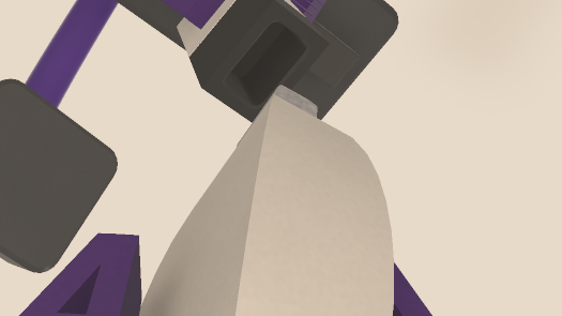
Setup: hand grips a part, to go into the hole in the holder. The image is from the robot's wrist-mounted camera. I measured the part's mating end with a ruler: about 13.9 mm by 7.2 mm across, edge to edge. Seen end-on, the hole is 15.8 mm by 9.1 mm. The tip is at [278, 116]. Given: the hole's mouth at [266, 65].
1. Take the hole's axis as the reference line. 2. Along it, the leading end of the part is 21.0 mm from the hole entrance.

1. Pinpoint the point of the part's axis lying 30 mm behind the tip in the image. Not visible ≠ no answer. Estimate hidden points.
[258, 250]

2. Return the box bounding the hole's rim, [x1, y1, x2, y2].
[221, 19, 311, 110]

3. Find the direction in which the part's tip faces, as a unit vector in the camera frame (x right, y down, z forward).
[0.07, -0.41, 0.91]

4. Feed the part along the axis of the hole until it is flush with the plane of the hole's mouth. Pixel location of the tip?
[249, 68]

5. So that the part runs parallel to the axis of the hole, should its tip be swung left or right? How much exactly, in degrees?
left, 19°

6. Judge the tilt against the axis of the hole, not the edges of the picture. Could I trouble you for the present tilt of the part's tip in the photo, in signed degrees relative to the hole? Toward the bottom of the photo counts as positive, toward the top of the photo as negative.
-7°

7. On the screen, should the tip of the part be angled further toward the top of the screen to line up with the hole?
No

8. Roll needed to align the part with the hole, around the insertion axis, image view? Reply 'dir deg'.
cw 11

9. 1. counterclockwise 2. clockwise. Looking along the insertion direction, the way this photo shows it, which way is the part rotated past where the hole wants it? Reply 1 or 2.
1

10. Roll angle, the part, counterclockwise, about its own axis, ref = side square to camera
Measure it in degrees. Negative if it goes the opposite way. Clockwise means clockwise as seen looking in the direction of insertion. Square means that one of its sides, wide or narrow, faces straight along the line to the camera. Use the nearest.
-24
